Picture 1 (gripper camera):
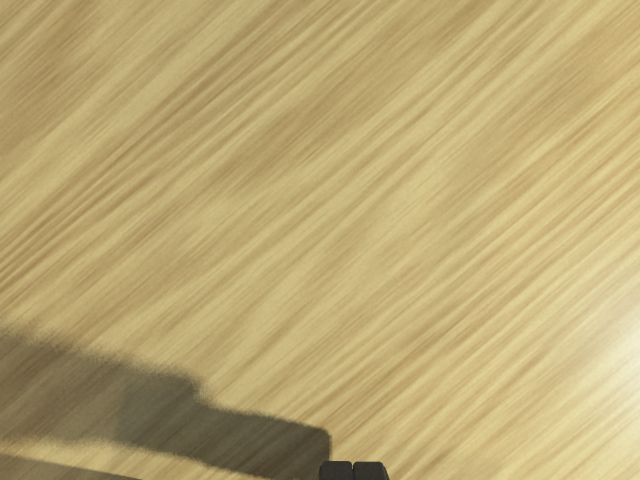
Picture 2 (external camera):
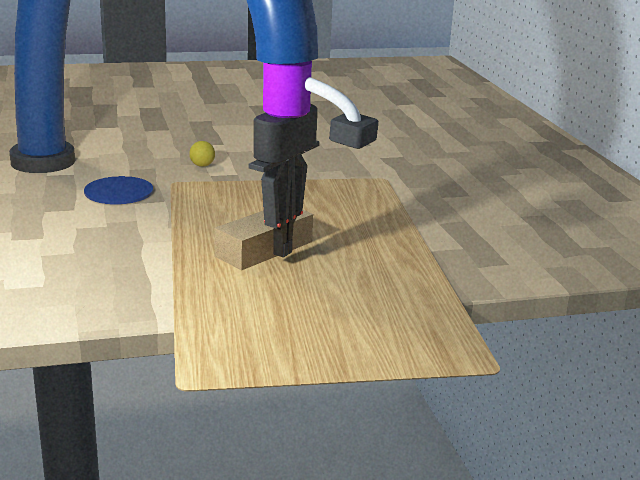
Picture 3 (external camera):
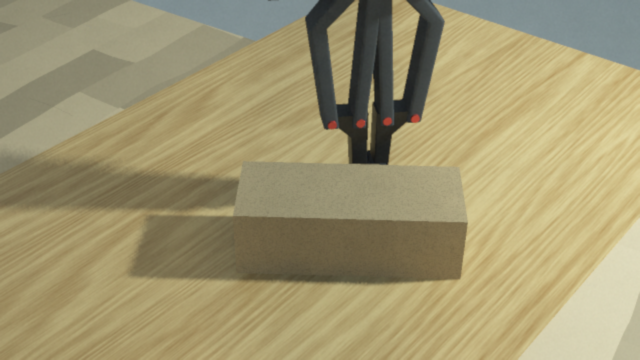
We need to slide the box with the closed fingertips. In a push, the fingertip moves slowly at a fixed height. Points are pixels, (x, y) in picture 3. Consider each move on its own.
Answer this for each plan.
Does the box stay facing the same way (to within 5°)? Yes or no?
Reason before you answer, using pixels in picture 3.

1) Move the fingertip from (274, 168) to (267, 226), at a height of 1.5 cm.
Center of mass: (349, 219)
Looking along the push, its line passes 4.3 cm right of the center of mass.
Pushing on the right turns it counterclockwise.
Answer: No

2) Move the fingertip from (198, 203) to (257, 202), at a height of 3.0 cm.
Center of mass: (349, 219)
The line of the push goes through the center of mass.
That leaves almost no lever to turn it.
Answer: Yes

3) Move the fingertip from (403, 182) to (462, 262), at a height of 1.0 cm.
Center of mass: (349, 219)
Looking along the push, its line passes 4.5 cm left of the center of mass.
Pushing on the left turns it clockwise.
Answer: No

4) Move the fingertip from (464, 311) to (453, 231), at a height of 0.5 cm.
Center of mass: (349, 219)
Looking along the push, its line passes 5.6 cm right of the center of mass.
Pushing on the right turns it counterclockwise.
Answer: No

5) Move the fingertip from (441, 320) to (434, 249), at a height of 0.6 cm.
Center of mass: (349, 219)
Looking along the push, its line passes 4.5 cm right of the center of mass.
Pushing on the right turns it counterclockwise.
Answer: No
